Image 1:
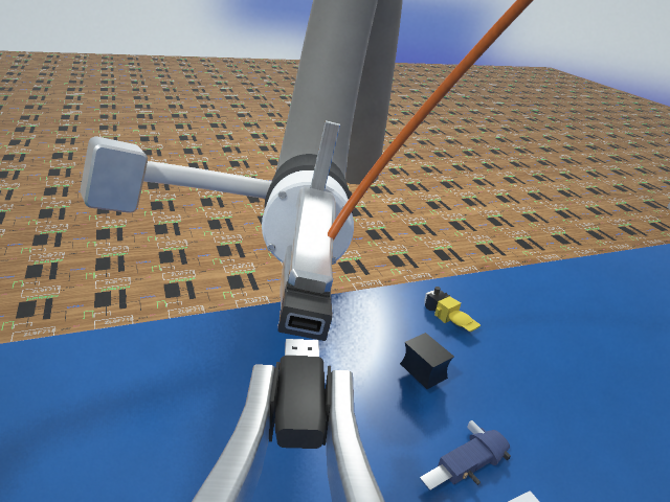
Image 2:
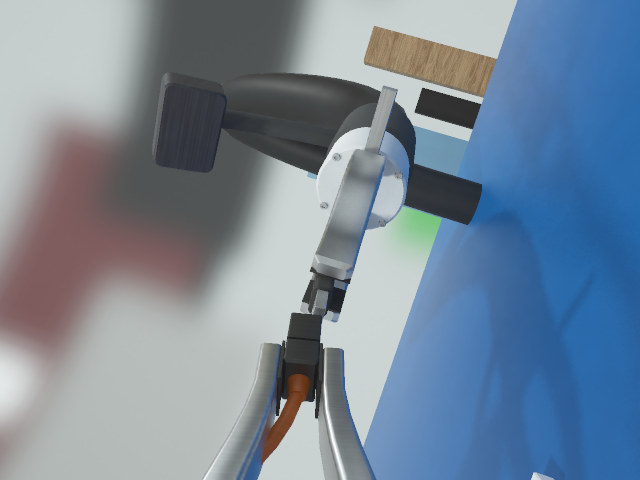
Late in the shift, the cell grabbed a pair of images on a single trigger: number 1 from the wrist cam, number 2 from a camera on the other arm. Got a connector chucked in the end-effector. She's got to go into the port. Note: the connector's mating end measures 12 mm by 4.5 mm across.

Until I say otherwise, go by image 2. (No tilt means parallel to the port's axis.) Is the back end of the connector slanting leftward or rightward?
It slants rightward.
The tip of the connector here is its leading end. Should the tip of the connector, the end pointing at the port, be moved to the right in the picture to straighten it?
Yes
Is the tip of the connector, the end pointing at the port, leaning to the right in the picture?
No
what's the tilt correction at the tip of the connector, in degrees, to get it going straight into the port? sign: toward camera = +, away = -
-1.7°
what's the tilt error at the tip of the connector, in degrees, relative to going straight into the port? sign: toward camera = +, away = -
+1.7°
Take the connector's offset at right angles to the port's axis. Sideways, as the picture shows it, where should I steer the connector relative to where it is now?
Further left
